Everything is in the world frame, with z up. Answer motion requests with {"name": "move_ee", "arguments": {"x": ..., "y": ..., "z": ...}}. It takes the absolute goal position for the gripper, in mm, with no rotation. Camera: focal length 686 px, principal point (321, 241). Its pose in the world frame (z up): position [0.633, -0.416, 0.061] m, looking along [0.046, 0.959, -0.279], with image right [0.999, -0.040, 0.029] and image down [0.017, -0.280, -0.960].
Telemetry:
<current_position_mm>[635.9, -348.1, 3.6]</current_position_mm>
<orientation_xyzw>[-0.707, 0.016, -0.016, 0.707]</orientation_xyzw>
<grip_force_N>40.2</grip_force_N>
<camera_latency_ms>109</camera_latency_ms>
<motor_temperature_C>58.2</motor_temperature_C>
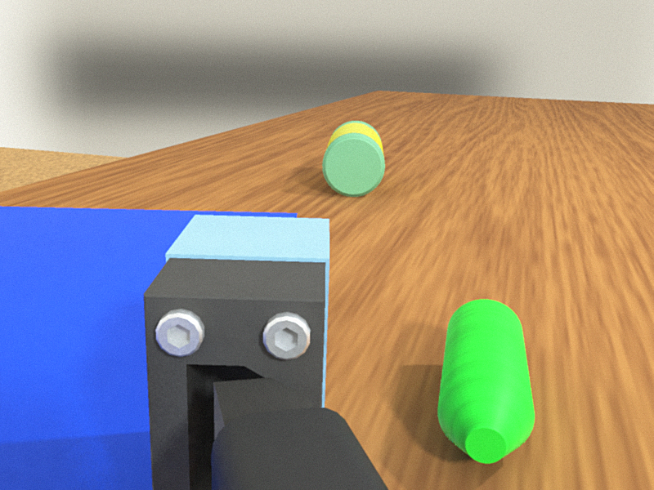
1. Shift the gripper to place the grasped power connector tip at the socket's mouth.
{"name": "move_ee", "arguments": {"x": 631.6, "y": -343.7, "z": 3.3}}

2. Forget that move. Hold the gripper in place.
{"name": "move_ee", "arguments": {"x": 635.9, "y": -348.1, "z": 3.6}}

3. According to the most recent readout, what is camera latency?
109 ms
